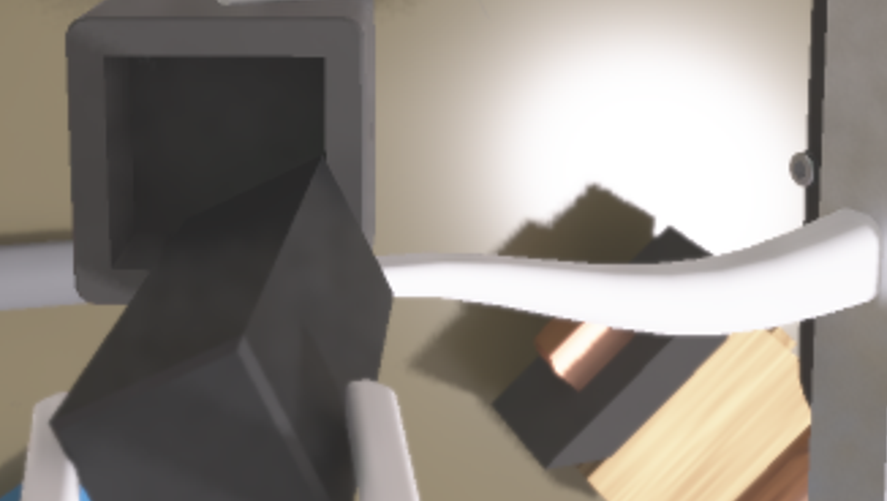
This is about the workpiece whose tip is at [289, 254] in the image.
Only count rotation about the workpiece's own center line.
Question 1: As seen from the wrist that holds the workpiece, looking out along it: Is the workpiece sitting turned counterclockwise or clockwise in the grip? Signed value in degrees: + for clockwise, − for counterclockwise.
-26
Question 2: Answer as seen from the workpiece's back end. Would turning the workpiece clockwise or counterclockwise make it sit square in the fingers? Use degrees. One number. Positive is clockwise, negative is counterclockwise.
26
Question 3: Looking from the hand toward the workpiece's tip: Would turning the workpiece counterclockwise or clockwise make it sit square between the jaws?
Clockwise
